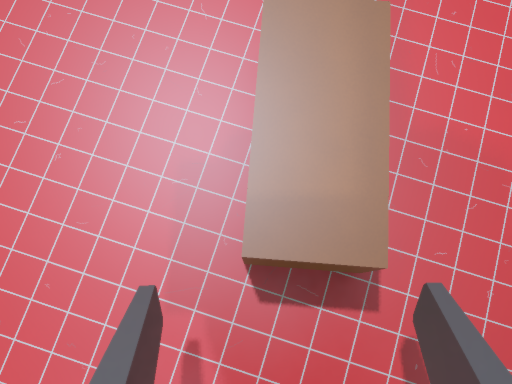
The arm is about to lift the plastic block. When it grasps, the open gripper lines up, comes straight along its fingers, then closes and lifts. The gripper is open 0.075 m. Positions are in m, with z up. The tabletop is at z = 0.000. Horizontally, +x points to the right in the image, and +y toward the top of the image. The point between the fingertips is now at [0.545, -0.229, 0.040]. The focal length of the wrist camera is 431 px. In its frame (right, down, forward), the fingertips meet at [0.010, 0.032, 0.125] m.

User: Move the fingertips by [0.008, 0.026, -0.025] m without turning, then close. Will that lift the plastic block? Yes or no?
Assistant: Yes

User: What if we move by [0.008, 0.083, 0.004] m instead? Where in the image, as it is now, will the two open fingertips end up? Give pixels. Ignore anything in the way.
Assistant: [195, 36] and [426, 35]

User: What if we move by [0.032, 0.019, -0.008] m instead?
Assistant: [267, 241] and [502, 239]

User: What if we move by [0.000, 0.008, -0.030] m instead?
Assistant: [178, 276] and [385, 275]

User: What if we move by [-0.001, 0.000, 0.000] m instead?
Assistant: [157, 302] and [415, 299]

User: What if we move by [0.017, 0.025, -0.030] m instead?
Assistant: [226, 230] and [427, 229]
